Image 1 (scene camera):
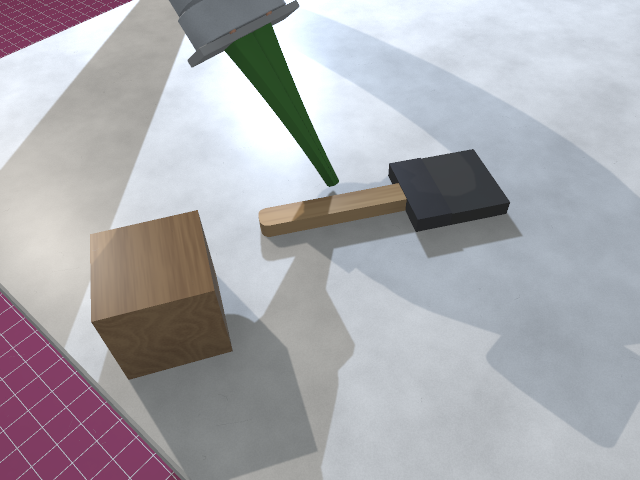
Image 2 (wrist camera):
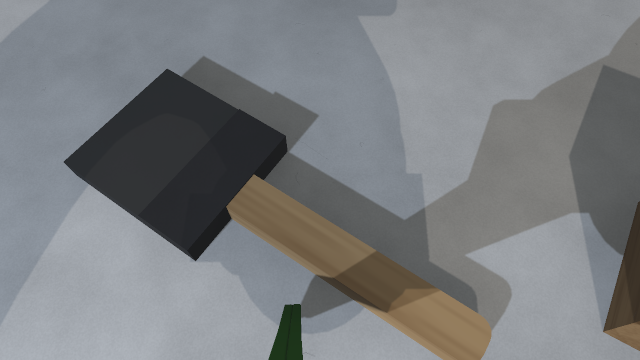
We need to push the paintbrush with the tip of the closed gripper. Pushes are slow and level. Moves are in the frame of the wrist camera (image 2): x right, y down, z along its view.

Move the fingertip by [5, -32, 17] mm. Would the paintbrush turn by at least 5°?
Yes

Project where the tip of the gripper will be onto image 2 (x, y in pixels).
[307, 222]

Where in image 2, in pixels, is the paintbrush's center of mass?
[234, 191]

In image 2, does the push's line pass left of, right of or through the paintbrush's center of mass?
Right of it

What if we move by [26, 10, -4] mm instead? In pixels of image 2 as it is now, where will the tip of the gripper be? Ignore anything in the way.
[364, 344]
